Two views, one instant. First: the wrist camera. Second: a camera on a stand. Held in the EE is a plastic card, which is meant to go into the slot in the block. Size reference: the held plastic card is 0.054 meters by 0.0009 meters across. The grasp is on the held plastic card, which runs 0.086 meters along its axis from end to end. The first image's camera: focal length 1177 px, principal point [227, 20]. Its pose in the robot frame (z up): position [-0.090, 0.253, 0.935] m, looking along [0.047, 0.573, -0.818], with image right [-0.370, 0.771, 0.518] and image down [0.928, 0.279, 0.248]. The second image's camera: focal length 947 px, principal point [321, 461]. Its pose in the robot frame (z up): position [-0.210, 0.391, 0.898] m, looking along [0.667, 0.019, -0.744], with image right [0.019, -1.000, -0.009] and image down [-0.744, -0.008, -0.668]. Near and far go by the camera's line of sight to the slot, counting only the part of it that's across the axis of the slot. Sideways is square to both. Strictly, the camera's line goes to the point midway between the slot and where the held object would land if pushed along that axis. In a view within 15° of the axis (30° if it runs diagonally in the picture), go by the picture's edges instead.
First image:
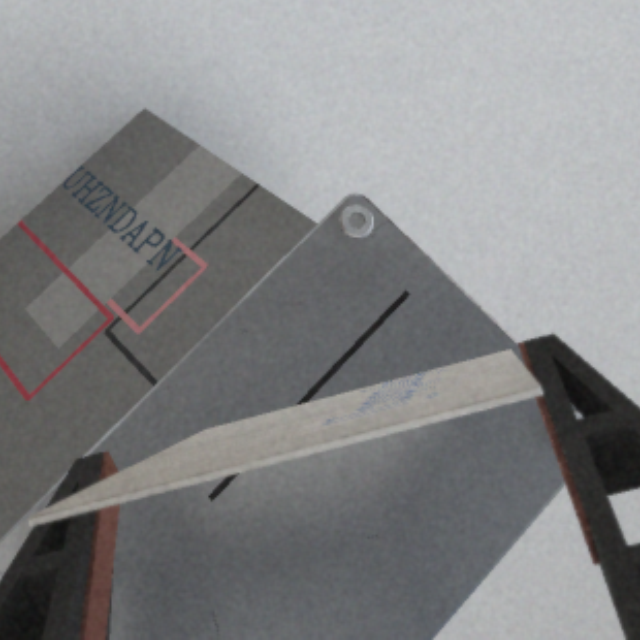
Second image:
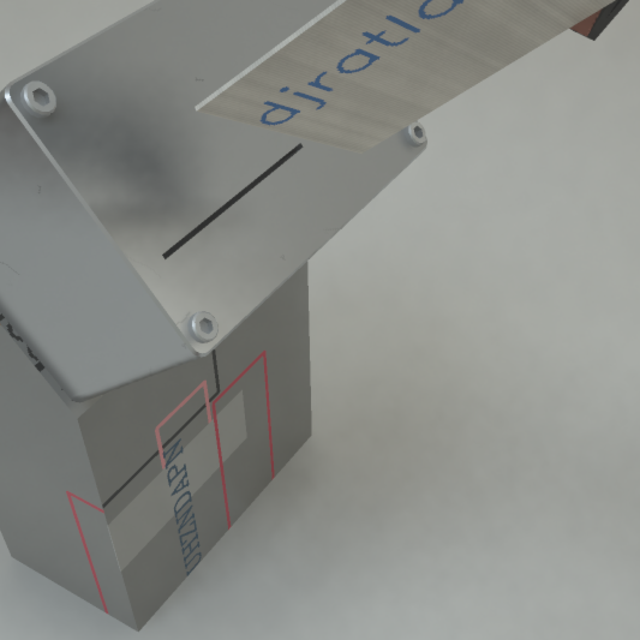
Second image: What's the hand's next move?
Swing the plastic card's tail end 14 deg towards the camera, pivoting on its tip. Roll it 31 deg counterclockwise, as seen from its tail end. Move the plastic card 6 mm down in the image and 3 mm away from the camera. Then guide it straight in.
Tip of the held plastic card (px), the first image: [356, 392]
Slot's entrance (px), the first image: [312, 392]
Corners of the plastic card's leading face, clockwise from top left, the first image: [212, 427], [502, 351], [504, 356], [214, 432]
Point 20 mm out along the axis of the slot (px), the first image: [316, 380]
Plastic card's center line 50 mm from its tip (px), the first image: [320, 422]
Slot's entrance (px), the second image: [237, 197]
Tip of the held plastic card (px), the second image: [286, 133]
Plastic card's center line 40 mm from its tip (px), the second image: [448, 26]
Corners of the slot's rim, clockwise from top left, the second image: [164, 252], [298, 144], [301, 149], [168, 257]
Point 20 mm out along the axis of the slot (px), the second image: [291, 166]
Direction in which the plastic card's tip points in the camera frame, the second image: [-0.75, 0.28, 0.60]
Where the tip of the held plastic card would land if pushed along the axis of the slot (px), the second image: [214, 178]
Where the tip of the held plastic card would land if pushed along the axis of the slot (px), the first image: [346, 407]
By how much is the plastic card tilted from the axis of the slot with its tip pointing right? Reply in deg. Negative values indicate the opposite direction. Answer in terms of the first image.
+10
